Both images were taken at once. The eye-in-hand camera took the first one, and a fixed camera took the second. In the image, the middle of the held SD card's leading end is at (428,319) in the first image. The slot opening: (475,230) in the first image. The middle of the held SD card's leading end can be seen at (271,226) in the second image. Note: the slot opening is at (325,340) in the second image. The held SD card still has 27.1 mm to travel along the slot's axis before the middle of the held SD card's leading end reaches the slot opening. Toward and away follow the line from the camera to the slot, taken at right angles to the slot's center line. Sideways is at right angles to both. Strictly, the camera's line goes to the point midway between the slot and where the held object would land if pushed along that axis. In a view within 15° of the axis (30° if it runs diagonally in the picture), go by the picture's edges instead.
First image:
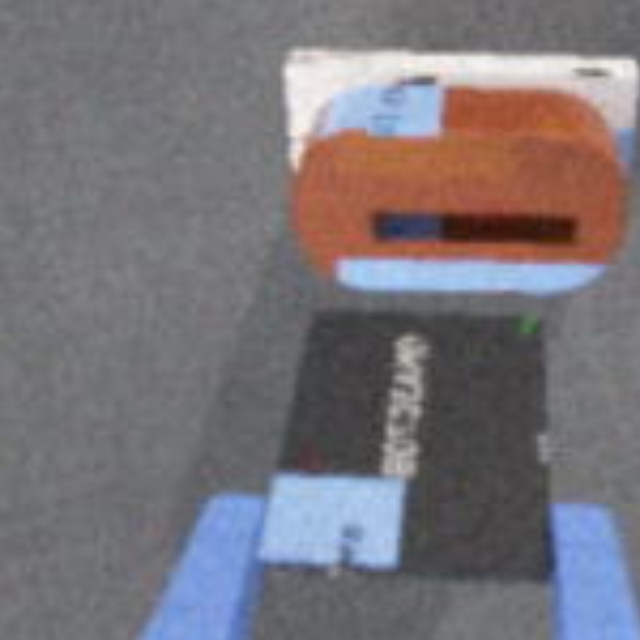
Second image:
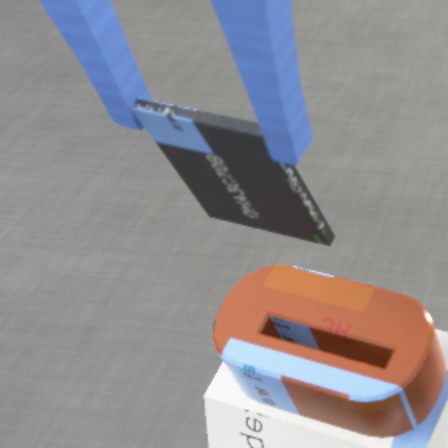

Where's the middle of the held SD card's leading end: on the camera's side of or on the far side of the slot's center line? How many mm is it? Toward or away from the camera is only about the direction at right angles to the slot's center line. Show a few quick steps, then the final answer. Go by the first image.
The first image: leading end at (428,319), slot at (475,230)
The second image: leading end at (271,226), slot at (325,340)
Let g be the gap along the axis, d the offset away from the first image's camera, and s the offset to the right in the first image
s ≈ -5.1 mm
In the first image it looks 9.3 mm out along the axis: 0.49 g + 0.87 d + 0.03 s = 9.3
In the second image it looks 21.2 mm out along the axis: 0.58 g - 0.55 d - 0.6 s = 21.2
Solving: g = 27.1 mm, d = -4.4 mm
Answer: 4.4 mm to the camera's side
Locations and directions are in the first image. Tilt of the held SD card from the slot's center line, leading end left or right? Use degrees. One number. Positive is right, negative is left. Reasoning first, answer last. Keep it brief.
Leading end at (428,319)
30 mm back along its center line: (407,552)
If it were straight, that would be at (412,526)
The difference has a component of 4.5 px left
At about 12.19 px/mm, that's 4.5 / 12.19 = 0.4 mm
Its back end leans asin(0.4 / 30) = 1° that way, so its leading end points right
Answer: 1
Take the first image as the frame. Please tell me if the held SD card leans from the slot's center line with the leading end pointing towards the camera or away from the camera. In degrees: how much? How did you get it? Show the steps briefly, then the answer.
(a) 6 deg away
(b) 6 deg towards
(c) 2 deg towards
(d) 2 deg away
If it were straight, the held SD card would be seen about 34° from end-on
It's seen about 40° from end-on
Its back end leans 40 - 34 = 6° away from the camera, so its leading end points towards the camera
Answer: b
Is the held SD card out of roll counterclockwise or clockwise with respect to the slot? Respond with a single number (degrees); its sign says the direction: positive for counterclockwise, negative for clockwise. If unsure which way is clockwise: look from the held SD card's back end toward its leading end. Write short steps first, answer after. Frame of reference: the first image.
Across its leading end, its midline runs from (313,315) to (542,323)
Matched to the slot, that would run from (313,315) to (542,323)
So it's rolled about 0°
Answer: 0
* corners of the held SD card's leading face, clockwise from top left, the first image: (312,307), (543,316), (541,331), (314,322)
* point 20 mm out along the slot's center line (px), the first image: (475,317)
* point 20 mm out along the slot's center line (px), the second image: (296,278)
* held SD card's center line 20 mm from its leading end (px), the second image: (228,161)
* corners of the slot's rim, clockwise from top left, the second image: (269,314), (394,348), (384,367), (259,332)
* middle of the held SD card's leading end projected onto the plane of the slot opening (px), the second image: (311,314)
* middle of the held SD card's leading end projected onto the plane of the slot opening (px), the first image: (437,199)
